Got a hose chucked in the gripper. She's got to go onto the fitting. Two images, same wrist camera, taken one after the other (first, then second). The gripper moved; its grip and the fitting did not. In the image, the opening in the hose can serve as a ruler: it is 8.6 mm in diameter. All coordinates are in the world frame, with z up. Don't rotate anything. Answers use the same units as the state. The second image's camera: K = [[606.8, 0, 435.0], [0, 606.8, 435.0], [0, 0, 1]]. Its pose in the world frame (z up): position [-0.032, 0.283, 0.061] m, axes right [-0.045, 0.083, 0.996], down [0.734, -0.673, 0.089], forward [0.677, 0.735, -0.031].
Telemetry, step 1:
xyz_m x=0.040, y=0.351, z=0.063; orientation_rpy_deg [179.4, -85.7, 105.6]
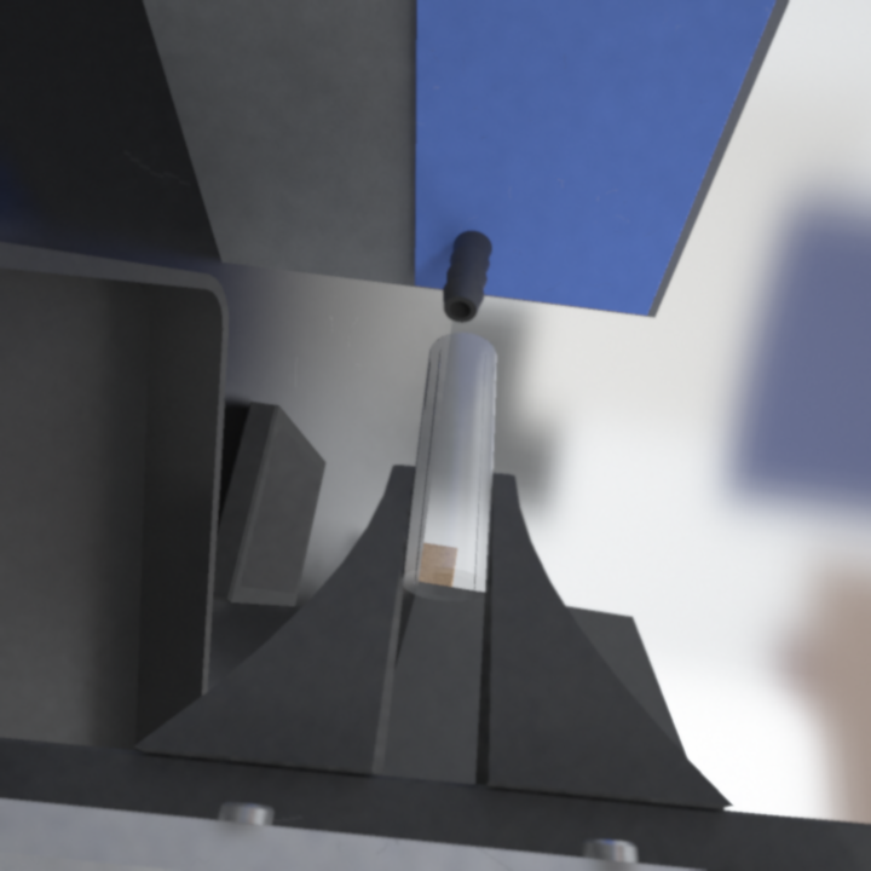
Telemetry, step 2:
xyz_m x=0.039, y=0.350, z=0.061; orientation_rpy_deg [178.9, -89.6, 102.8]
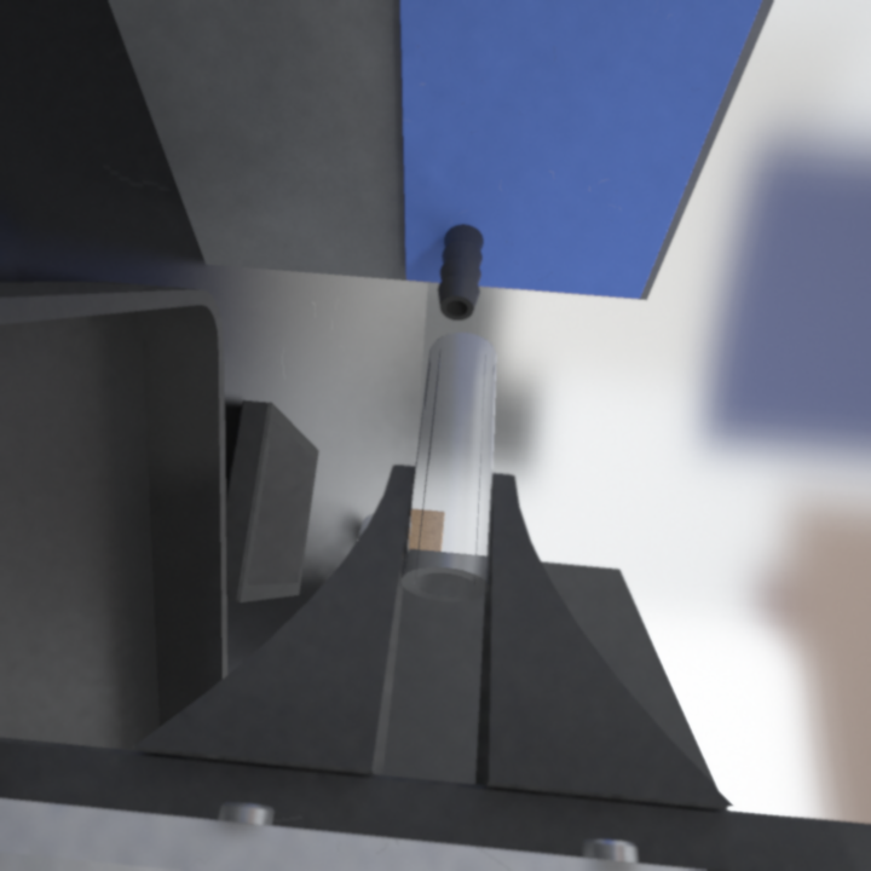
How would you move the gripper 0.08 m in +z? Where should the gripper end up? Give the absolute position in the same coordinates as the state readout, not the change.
x=0.039, y=0.350, z=0.141
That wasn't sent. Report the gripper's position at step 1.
x=0.040, y=0.351, z=0.063
